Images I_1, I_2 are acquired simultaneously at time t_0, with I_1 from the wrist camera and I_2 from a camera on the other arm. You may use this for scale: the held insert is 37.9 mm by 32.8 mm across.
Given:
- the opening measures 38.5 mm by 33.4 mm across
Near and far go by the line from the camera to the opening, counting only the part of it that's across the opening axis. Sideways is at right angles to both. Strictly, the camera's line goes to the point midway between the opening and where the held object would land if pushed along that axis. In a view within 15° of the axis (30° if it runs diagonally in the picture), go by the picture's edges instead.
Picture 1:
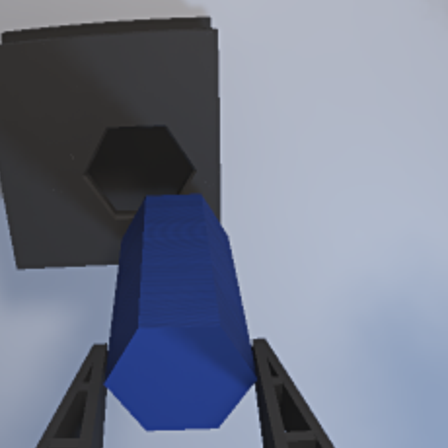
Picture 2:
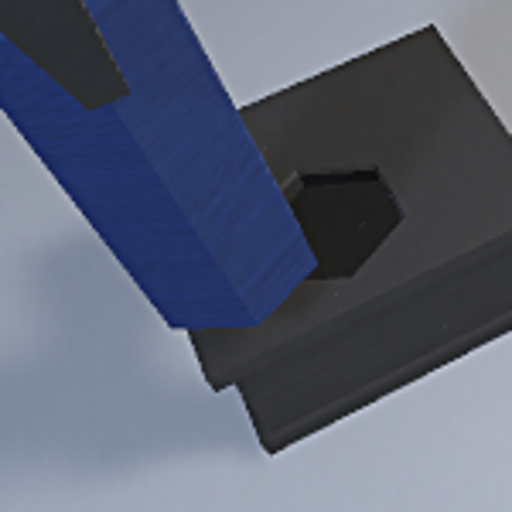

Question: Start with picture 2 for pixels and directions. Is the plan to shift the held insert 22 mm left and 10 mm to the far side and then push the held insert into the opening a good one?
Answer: No. That move goes the wrong way. Shift the held insert 22 mm right and 10 mm to the far side. Then guide it straight in.
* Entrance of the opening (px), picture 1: (139, 173)
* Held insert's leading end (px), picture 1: (175, 237)
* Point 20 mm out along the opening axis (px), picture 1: (137, 196)
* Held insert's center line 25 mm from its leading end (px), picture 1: (176, 272)
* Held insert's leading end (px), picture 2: (233, 267)
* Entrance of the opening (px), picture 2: (322, 221)
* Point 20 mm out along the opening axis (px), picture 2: (289, 165)
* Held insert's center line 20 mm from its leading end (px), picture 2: (195, 208)
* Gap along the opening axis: 10 mm
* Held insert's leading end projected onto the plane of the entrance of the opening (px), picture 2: (252, 294)
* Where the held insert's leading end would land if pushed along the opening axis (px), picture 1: (174, 224)

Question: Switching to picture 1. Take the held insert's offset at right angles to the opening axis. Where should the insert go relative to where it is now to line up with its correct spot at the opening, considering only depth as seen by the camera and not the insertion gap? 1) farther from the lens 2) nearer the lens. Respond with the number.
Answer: 2

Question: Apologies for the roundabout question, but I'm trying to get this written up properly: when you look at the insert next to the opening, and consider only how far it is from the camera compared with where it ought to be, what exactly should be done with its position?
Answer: Move it closer to the camera

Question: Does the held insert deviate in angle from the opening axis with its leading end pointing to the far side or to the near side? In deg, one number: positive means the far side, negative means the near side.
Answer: 2

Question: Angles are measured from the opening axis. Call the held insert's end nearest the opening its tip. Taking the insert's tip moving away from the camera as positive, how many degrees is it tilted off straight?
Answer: 2°
